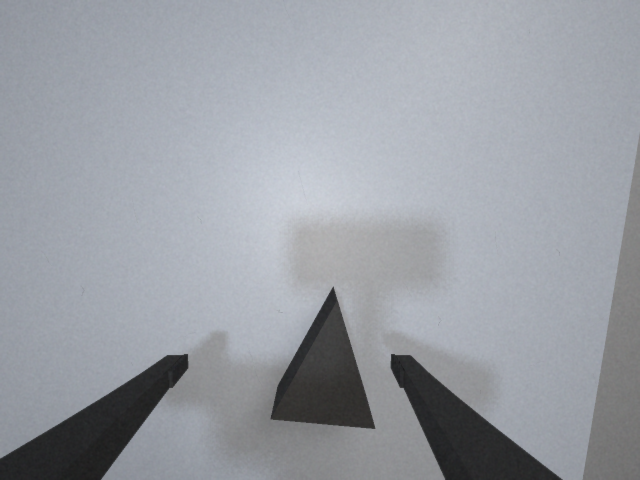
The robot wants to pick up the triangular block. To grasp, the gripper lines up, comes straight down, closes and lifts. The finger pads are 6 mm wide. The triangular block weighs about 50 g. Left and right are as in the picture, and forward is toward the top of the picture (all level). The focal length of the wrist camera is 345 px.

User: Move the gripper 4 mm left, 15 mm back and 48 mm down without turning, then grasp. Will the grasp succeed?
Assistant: Yes
